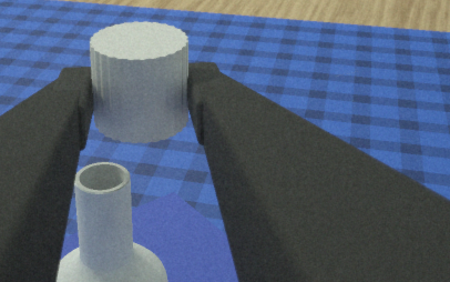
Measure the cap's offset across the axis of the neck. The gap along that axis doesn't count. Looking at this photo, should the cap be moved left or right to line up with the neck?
It should be moved left.
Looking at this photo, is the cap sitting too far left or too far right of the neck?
It's sitting too far right.
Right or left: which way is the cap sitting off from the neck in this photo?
right
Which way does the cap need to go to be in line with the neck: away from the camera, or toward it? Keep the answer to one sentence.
It needs to go toward the camera.
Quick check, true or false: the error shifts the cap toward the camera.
False
